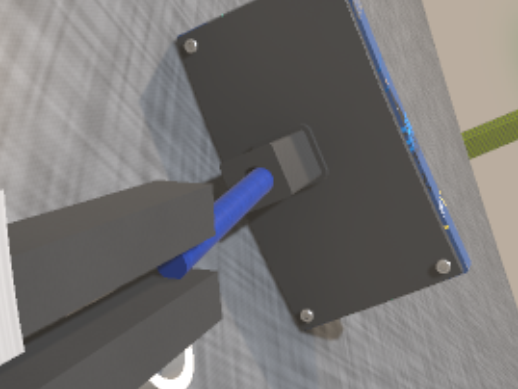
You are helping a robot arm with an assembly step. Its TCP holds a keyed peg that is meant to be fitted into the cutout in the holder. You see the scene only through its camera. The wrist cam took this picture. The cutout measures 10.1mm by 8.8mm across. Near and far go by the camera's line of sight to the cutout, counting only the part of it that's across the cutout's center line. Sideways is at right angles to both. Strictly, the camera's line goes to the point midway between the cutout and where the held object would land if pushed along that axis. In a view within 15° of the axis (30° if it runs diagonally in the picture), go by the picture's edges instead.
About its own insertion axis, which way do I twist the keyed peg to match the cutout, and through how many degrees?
Counterclockwise, through 22.9 degrees.
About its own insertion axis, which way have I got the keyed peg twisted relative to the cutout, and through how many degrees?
Clockwise, through 22.9 degrees.
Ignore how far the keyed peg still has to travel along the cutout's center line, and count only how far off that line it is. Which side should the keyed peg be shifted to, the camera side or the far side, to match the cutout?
The far side, 2 mm.
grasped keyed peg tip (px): [261, 180]
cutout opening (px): [254, 179]
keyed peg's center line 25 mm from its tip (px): [235, 203]
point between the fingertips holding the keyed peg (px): [189, 249]
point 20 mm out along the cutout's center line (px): [231, 192]
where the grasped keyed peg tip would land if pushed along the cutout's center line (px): [262, 179]
